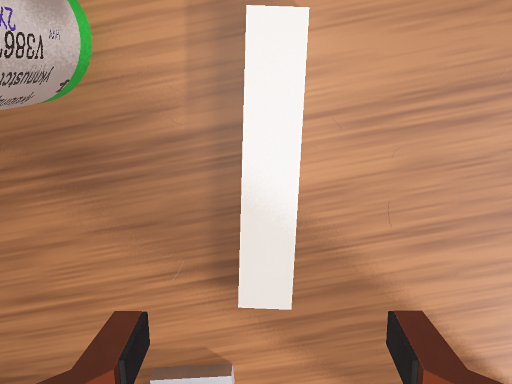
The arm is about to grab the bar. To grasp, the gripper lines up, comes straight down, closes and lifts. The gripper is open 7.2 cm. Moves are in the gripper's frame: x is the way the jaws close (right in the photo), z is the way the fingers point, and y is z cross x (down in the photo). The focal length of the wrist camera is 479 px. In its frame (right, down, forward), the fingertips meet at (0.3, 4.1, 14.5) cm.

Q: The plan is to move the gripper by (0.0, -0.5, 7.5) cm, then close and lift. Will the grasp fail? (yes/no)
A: yes
